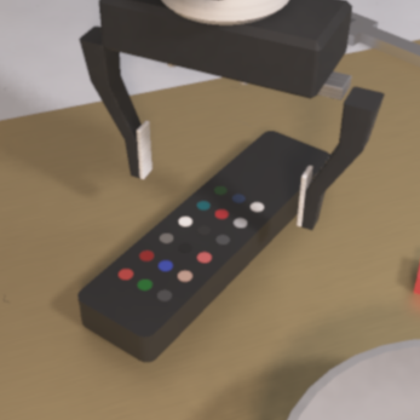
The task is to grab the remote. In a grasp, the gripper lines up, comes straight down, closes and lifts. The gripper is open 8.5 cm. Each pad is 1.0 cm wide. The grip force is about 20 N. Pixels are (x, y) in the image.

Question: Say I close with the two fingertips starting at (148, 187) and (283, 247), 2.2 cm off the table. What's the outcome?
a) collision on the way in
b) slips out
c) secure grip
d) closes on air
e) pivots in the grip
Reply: d
